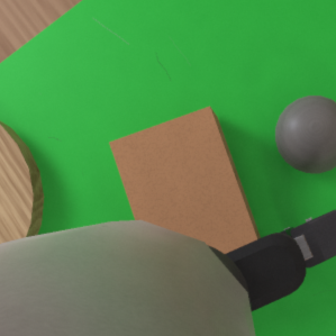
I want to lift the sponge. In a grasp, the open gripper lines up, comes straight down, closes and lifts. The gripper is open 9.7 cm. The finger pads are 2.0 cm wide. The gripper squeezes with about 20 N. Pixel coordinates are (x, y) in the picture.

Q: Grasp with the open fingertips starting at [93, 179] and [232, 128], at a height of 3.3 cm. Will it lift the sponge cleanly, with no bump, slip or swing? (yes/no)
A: no
